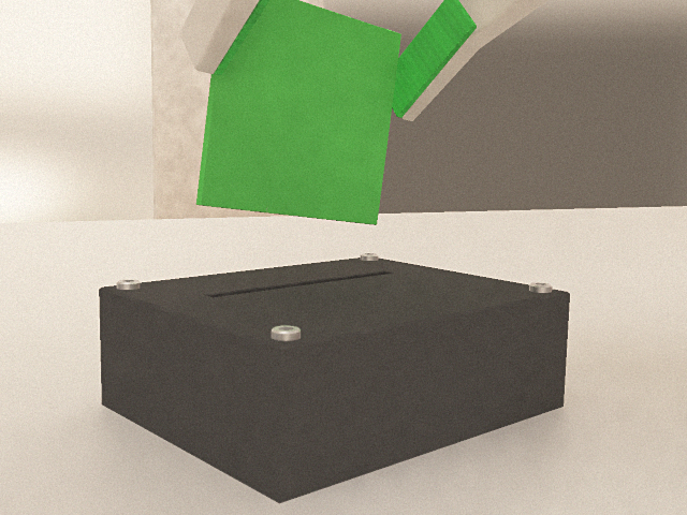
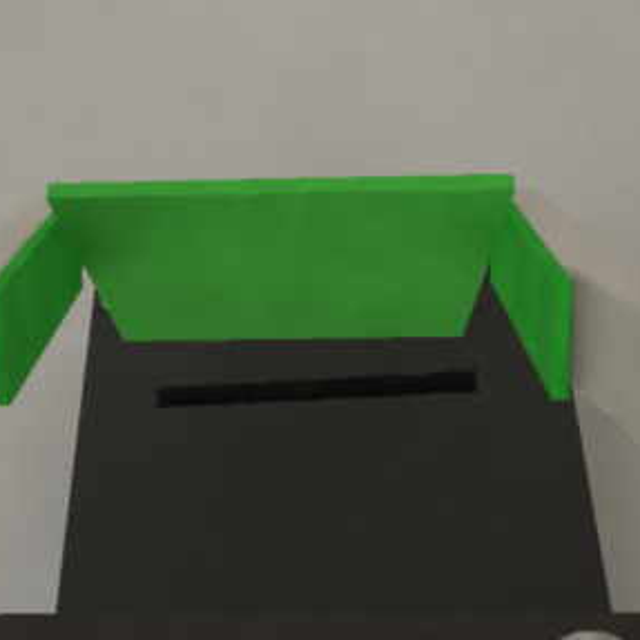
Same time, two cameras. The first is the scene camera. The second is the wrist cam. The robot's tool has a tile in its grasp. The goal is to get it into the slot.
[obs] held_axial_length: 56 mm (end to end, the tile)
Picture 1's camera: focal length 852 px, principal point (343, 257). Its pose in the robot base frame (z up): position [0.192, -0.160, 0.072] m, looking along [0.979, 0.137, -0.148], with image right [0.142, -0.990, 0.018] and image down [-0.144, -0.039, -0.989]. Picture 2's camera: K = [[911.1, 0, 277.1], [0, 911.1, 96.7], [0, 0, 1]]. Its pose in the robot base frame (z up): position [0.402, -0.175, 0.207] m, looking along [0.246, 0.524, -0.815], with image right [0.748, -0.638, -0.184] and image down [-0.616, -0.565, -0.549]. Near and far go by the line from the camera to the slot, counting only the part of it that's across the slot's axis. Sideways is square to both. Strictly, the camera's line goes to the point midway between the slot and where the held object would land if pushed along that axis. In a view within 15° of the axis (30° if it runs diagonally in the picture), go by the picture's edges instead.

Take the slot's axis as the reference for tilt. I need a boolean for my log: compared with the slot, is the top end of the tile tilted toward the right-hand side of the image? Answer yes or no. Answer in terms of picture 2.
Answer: yes

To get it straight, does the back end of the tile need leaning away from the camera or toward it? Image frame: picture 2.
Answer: Away from the camera

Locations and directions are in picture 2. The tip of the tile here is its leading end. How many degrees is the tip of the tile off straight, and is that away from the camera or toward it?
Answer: 4°, away from the camera

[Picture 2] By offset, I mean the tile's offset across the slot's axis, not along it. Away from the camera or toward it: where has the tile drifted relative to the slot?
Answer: Away from it
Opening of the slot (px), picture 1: (307, 282)
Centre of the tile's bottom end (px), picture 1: (294, 215)
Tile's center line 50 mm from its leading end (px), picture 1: (316, 30)
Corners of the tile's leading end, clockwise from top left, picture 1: (197, 204), (370, 224), (376, 225), (202, 205)
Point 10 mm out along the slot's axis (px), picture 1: (307, 246)
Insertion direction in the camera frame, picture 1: [-0.02, 0.99, 0.15]
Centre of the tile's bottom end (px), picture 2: (292, 332)
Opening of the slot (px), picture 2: (312, 389)
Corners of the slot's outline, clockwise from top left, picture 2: (157, 387), (474, 369), (477, 391), (155, 407)
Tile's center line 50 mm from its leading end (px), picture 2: (280, 206)
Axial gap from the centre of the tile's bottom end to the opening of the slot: 17.7 mm
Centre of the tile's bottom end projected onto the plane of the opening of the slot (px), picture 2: (307, 363)
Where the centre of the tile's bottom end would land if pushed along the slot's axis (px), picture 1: (293, 280)
